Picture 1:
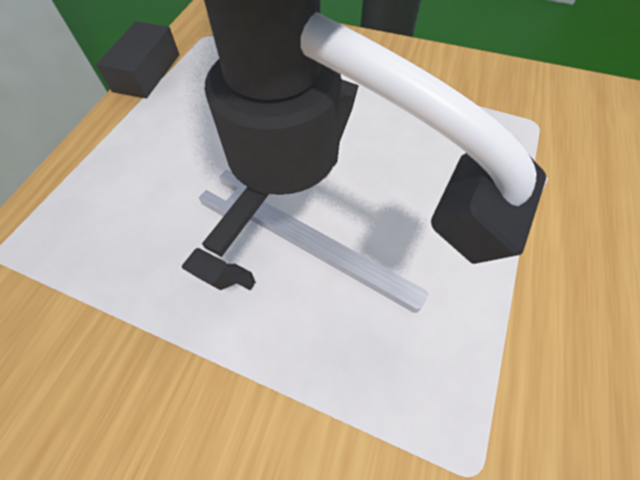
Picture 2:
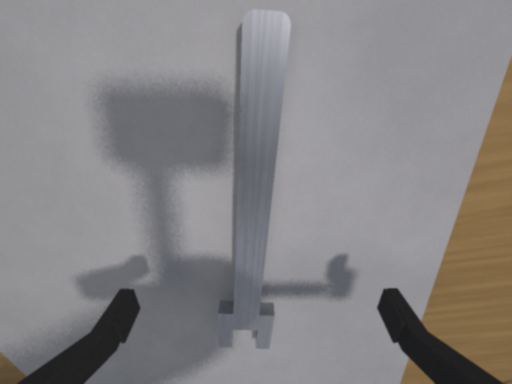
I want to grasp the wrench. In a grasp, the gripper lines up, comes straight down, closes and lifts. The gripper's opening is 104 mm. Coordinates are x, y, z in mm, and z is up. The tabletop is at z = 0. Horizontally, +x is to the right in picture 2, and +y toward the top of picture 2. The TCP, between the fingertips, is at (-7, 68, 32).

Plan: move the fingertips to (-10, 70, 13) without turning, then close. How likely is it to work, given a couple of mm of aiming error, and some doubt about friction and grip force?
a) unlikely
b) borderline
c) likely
a

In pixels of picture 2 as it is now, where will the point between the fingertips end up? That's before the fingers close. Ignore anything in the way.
(251, 263)
